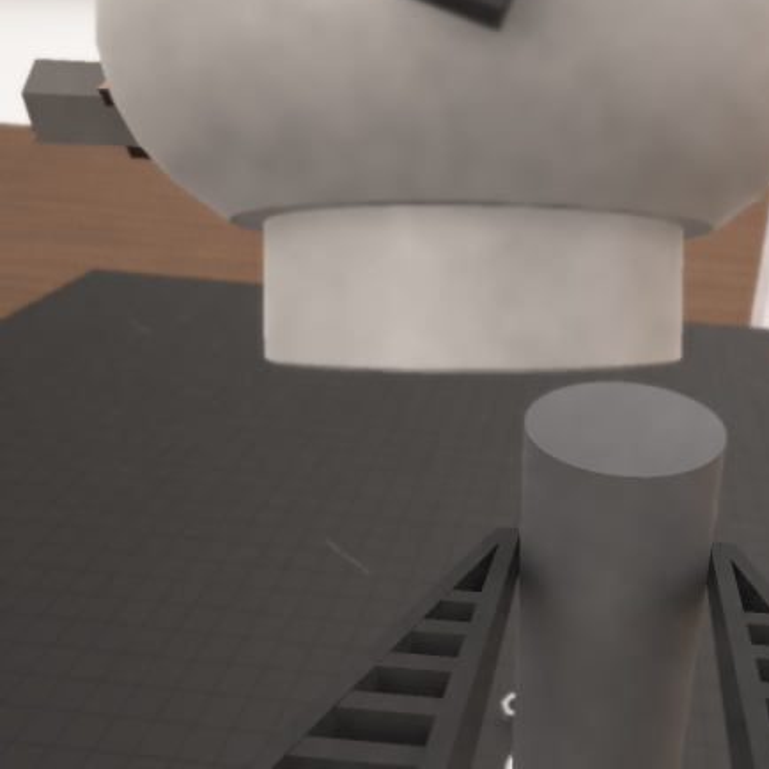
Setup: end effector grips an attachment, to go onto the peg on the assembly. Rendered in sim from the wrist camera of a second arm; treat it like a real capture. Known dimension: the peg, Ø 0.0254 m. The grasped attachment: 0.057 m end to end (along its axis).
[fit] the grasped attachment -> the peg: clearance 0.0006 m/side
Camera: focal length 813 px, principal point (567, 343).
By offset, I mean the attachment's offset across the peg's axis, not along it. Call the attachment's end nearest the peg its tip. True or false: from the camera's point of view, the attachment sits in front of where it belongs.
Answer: True
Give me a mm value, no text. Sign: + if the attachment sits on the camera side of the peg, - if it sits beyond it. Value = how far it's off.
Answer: 26
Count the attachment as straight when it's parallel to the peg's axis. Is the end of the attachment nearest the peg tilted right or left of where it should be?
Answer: right
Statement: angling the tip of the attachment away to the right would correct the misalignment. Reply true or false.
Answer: false
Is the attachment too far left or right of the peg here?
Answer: left
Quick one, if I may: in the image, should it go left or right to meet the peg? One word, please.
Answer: right
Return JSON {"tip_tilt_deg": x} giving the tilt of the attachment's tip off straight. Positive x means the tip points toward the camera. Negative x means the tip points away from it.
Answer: {"tip_tilt_deg": 19.5}
